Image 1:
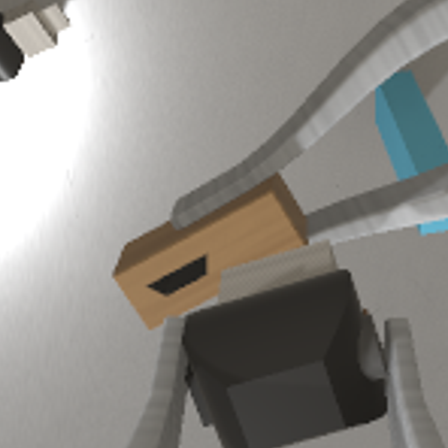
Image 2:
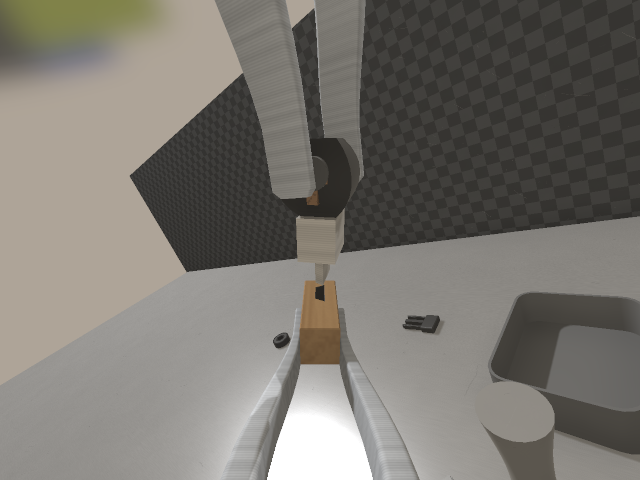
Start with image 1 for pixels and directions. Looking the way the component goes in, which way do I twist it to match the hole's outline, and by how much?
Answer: Counterclockwise, 12.2°
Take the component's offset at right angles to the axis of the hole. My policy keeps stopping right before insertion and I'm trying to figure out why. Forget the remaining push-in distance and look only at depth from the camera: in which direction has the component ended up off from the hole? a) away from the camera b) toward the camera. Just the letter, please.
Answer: b
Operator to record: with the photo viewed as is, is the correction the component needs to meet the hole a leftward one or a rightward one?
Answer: Leftward
